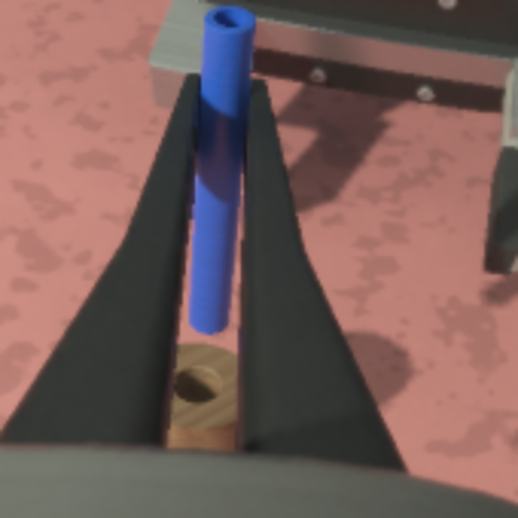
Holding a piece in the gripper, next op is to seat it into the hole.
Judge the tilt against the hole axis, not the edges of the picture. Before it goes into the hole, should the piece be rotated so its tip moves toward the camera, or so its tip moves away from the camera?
It should be rotated so its tip moves toward the camera.
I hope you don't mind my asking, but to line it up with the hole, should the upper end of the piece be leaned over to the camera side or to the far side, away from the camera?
Far side
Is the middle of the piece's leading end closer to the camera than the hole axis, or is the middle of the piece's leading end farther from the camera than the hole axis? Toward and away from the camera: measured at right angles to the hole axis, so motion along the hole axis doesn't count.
Closer
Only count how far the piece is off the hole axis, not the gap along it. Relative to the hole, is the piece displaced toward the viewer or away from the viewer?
Toward the viewer
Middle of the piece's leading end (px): (209, 319)
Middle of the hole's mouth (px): (196, 384)
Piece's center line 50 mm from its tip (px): (224, 99)
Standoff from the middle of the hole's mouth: 0.0244 m
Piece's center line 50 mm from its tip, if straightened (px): (224, 89)
